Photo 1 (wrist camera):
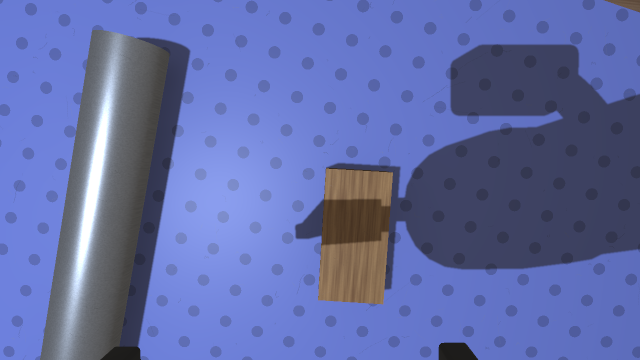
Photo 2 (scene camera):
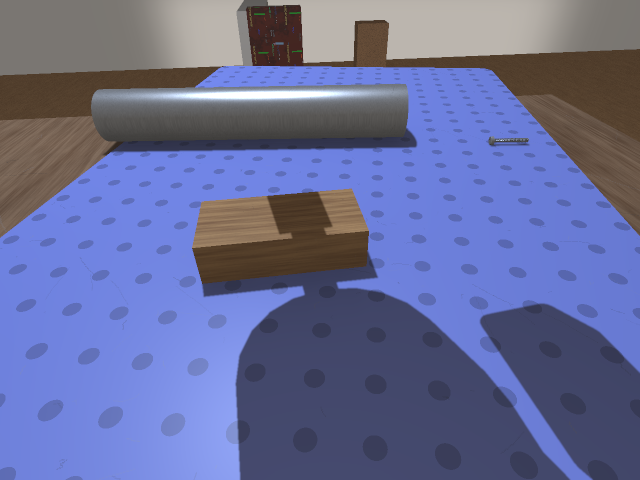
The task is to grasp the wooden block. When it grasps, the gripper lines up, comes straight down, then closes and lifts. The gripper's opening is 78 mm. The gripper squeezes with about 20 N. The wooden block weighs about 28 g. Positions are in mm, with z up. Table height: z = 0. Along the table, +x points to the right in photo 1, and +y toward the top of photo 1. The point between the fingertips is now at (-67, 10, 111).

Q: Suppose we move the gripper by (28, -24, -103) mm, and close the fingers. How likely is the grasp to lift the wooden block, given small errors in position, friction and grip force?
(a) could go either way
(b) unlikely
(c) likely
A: a

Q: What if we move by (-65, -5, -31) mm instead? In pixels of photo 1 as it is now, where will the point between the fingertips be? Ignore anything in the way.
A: (114, 319)

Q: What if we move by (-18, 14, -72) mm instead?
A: (264, 241)

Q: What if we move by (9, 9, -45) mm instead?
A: (324, 268)

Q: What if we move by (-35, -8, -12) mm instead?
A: (175, 358)

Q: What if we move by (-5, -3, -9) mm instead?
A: (275, 349)

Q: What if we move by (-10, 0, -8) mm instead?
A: (255, 341)

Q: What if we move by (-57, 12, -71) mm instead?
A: (180, 245)
